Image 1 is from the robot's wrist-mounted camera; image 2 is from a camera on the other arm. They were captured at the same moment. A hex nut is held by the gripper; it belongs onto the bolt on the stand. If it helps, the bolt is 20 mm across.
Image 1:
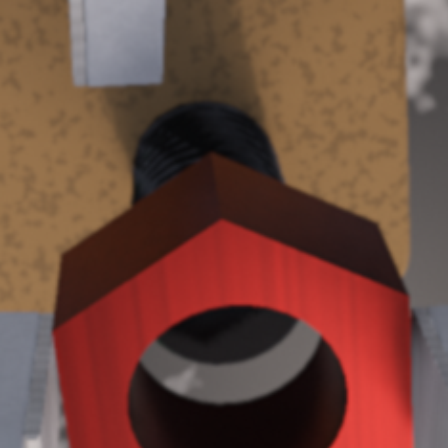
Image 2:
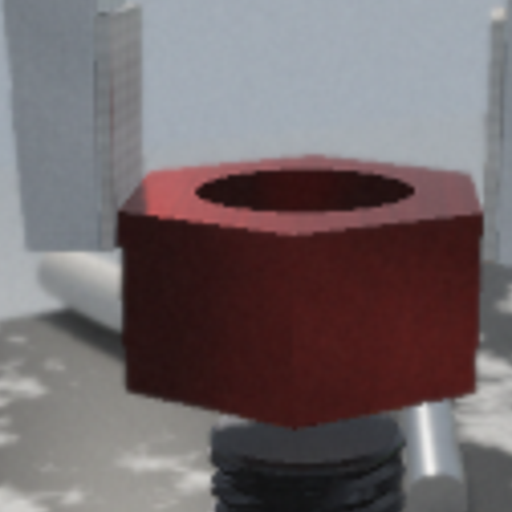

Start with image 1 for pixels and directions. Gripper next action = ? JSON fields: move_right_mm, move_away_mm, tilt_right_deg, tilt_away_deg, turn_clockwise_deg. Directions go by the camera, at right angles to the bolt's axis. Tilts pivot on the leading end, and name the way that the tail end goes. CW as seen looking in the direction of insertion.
{"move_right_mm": -0.1, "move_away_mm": 0.2, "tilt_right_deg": 0, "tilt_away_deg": 0, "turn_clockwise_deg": 0}
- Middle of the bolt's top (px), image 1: x=221, y=290
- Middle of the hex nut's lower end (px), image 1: x=225, y=318
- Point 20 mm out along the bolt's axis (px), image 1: x=233, y=384
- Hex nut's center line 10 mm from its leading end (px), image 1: x=232, y=365
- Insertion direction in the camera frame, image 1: [-0.01, -0.43, 0.90]
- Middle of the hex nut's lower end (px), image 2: x=304, y=362
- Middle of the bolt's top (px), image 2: x=306, y=428
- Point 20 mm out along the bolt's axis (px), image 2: x=305, y=228
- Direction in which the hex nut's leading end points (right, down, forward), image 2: [-0.05, 0.92, 0.39]
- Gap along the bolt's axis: 6.8 mm
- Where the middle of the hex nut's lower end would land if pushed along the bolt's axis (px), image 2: x=305, y=428
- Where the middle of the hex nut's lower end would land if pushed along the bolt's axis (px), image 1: x=221, y=289
